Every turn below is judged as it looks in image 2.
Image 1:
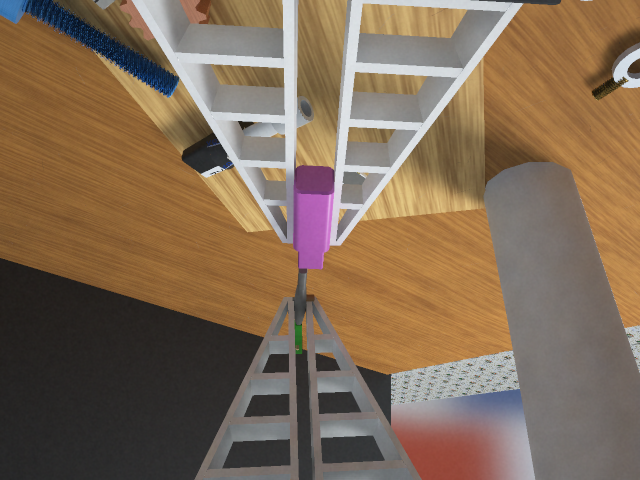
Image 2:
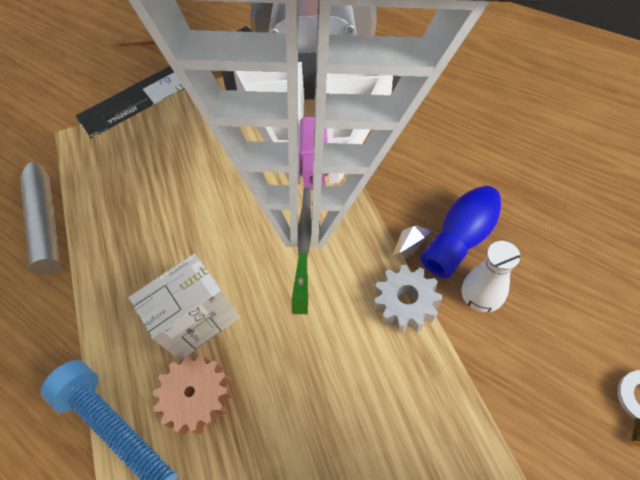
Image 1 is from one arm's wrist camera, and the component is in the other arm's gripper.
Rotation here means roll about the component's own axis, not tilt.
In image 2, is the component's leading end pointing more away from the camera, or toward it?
Away
